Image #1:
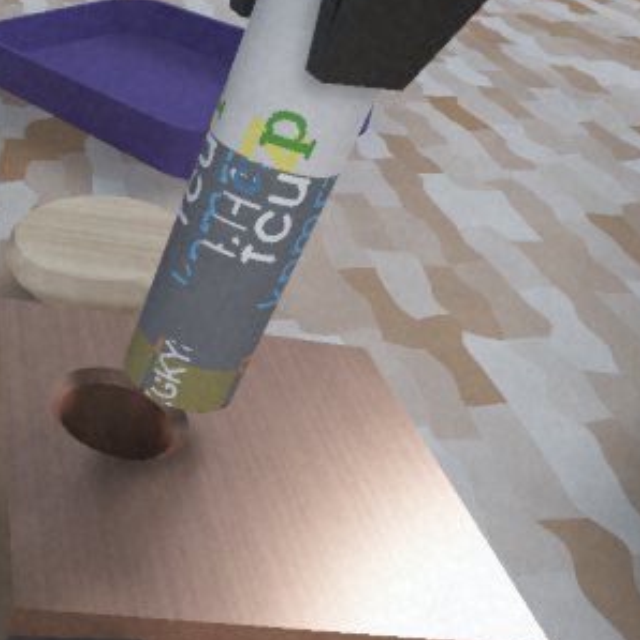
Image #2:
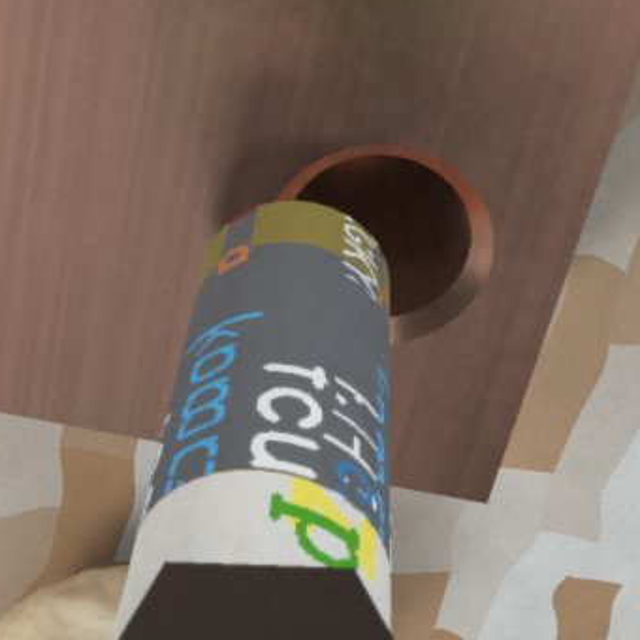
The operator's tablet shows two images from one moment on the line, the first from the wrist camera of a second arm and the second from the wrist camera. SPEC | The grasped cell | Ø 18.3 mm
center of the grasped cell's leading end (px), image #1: (177, 378)
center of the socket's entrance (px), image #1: (119, 410)
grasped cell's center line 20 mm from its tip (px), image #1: (223, 270)
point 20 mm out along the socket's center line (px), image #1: (155, 308)
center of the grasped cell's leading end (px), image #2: (295, 280)
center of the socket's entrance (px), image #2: (377, 248)
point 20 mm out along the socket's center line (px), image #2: (387, 358)
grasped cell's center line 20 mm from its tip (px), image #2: (280, 406)
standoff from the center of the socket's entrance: 6.6 mm
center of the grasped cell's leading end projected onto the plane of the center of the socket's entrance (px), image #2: (296, 248)
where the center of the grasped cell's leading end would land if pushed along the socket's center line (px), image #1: (165, 409)
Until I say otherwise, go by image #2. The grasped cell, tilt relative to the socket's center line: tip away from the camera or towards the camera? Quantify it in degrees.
1° towards
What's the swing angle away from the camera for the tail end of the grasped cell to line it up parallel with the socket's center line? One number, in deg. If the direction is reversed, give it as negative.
-1
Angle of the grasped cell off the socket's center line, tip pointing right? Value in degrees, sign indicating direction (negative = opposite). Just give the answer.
3
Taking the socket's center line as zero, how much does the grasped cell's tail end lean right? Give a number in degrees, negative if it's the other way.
-3
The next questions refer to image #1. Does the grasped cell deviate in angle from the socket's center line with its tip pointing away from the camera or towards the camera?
towards
